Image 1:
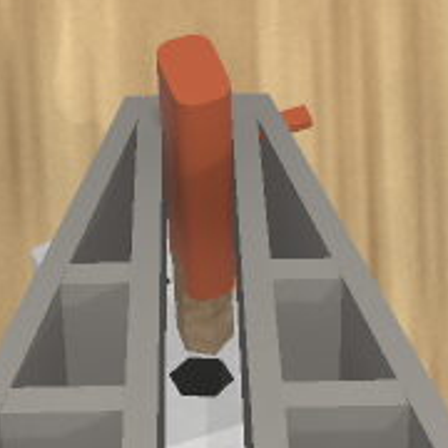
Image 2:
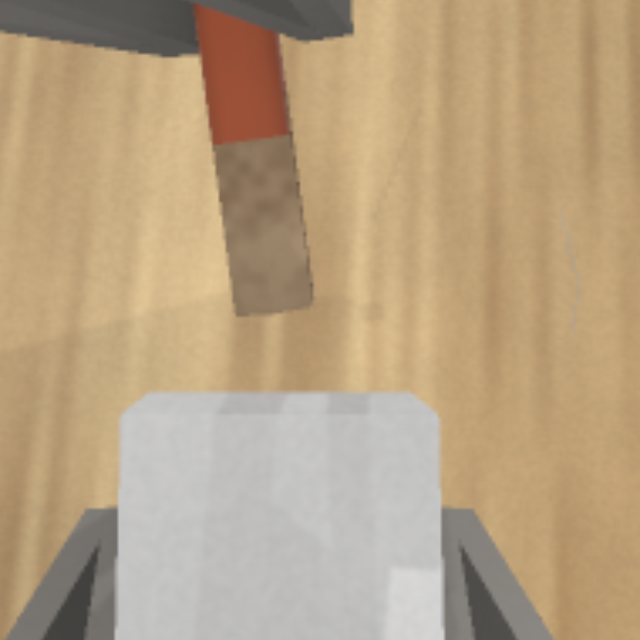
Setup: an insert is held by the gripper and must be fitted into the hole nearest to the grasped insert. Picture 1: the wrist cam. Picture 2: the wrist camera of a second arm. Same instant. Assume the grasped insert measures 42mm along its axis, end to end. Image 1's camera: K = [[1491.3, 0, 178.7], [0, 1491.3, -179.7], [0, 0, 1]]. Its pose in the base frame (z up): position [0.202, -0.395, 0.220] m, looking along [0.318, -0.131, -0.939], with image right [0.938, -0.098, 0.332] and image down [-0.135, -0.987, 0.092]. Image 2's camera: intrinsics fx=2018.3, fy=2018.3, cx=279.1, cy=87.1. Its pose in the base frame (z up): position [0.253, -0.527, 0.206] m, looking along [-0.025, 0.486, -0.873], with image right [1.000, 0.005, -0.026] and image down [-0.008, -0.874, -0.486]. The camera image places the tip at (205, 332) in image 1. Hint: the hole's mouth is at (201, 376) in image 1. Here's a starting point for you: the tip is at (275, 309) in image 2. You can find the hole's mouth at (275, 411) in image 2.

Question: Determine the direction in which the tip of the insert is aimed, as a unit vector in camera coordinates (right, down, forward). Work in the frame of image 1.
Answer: [0.04, 0.79, 0.61]
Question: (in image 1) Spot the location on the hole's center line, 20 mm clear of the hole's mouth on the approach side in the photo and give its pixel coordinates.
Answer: (196, 221)
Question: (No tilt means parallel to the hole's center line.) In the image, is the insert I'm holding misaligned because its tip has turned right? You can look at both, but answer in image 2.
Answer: Yes
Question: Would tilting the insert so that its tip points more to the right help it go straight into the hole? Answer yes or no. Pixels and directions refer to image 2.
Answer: no
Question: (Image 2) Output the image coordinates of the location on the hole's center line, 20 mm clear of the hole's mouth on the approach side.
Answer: (275, 137)
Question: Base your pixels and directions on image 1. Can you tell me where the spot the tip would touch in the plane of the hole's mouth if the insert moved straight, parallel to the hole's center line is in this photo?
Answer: (206, 385)
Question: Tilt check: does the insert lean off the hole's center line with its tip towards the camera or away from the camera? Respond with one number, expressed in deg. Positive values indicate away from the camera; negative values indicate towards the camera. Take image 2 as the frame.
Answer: +18.0
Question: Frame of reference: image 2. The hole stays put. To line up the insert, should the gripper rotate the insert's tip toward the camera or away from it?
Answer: Rotate the tip 18.0° toward the camera.
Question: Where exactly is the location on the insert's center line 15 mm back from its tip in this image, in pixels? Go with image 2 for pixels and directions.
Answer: (247, 97)
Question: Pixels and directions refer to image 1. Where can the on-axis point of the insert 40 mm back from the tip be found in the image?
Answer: (193, 80)
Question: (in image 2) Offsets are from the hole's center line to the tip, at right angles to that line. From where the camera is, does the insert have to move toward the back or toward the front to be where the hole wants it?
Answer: back
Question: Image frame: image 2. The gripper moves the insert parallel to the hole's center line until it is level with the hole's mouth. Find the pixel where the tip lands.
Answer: (275, 408)
